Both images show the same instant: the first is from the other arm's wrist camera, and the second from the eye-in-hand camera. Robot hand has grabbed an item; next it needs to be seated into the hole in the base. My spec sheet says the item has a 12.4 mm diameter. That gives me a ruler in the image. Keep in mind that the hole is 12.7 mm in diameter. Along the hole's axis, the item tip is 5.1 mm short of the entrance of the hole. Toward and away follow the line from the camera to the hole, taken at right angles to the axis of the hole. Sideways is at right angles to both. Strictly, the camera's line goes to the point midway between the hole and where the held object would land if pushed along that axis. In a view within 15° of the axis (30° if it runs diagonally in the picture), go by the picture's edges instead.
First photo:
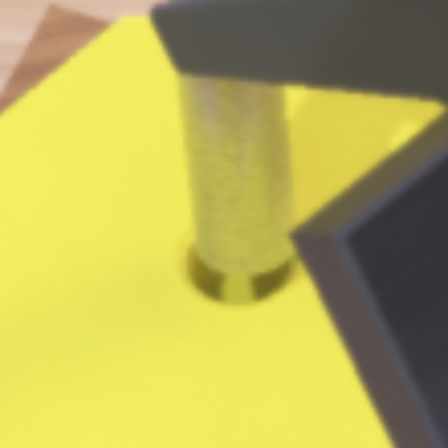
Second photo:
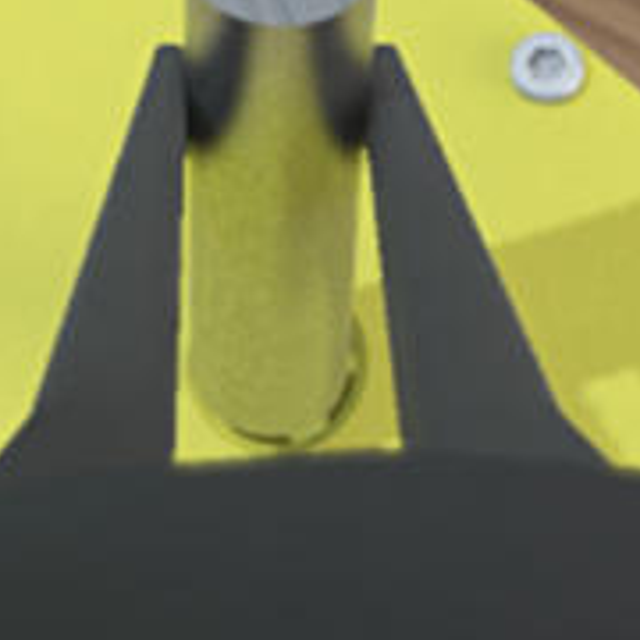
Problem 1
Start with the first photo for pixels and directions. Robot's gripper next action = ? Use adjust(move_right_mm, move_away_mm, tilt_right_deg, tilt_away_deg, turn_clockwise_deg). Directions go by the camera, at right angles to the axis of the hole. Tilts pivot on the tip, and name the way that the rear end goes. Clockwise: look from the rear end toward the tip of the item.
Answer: adjust(-1.1, 1.0, 3, -15, 0)
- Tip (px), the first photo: (246, 240)
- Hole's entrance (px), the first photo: (237, 255)
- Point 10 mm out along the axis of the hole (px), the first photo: (236, 210)
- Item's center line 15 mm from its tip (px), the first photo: (236, 145)
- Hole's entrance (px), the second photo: (277, 362)
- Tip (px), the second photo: (269, 363)
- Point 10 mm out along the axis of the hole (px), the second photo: (260, 327)
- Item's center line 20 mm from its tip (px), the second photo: (273, 229)
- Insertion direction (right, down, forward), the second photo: [0.15, 0.49, 0.86]
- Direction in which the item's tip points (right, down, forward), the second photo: [0.00, 0.67, 0.74]
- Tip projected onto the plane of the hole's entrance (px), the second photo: (277, 380)
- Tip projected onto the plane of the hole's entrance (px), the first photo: (246, 262)
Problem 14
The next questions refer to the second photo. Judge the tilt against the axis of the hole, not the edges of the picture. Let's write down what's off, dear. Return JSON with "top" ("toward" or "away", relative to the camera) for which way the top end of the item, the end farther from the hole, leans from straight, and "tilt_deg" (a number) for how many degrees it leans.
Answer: {"top": "away", "tilt_deg": 8}
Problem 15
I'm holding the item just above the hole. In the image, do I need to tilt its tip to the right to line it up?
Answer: Yes
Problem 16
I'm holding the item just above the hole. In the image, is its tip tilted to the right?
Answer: No
